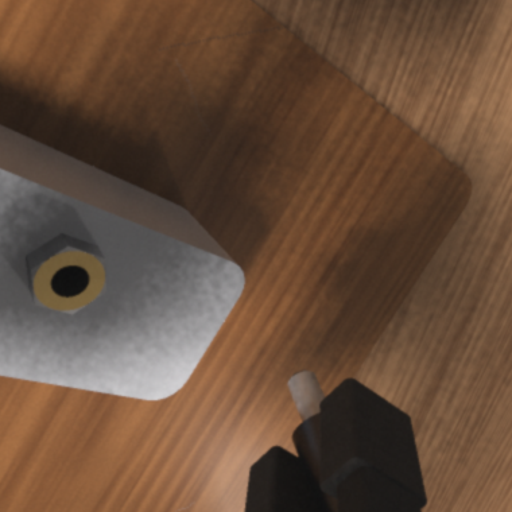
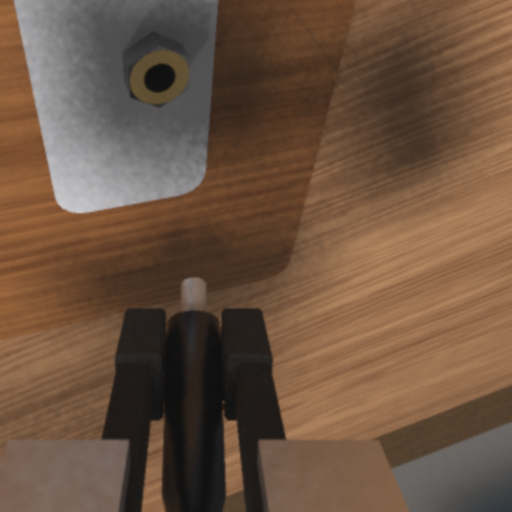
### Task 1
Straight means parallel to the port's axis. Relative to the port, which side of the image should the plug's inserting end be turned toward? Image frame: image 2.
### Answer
Left
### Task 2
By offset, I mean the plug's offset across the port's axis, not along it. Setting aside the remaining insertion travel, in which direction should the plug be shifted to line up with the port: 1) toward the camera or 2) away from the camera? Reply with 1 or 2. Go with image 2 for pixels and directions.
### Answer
1
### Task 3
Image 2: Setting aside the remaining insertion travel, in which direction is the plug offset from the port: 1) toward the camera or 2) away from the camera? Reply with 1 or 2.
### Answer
2
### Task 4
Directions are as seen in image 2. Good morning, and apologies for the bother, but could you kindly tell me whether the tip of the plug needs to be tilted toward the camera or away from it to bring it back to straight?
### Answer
Toward
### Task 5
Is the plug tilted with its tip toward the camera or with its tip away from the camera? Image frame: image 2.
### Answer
It's tilted 4° with its tip away from the camera.
